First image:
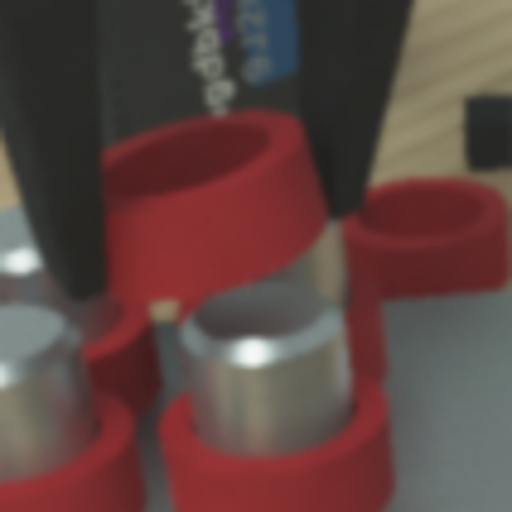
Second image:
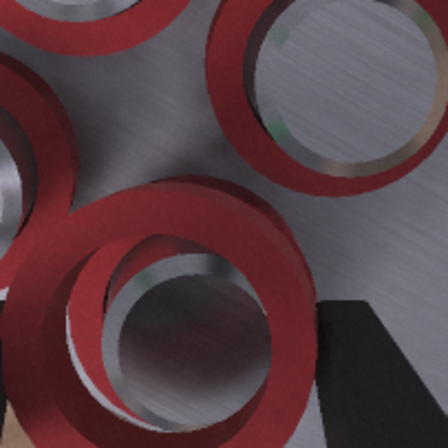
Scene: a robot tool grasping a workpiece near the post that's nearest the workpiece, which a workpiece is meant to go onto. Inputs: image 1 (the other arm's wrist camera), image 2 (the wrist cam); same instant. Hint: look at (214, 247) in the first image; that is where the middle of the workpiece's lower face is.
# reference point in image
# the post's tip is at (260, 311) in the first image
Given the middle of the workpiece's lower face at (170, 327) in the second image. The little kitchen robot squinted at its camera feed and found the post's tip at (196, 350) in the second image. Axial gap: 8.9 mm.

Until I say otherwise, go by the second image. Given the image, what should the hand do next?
Tilt the workpiece's tail end 7° right and 6° away from the camera, pivoting on its leading end. Shift the workpiece 0.27 cm right and 0.53 cm away from the camera. Then guide it straight on.
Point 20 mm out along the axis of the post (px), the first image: (241, 179)
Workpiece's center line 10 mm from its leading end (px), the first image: (192, 181)
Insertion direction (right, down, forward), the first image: [0.03, 0.87, 0.50]
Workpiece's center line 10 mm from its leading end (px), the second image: (159, 344)
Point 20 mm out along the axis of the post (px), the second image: (200, 405)
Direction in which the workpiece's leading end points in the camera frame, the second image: [0.12, -0.10, 0.99]
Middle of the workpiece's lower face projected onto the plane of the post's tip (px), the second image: (170, 307)
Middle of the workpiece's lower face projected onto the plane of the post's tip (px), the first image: (223, 305)
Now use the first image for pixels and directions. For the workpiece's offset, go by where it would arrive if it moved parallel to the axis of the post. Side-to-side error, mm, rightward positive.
-4.9 mm
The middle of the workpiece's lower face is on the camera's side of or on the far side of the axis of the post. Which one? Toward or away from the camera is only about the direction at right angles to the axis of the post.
Far side
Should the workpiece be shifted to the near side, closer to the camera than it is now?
Yes
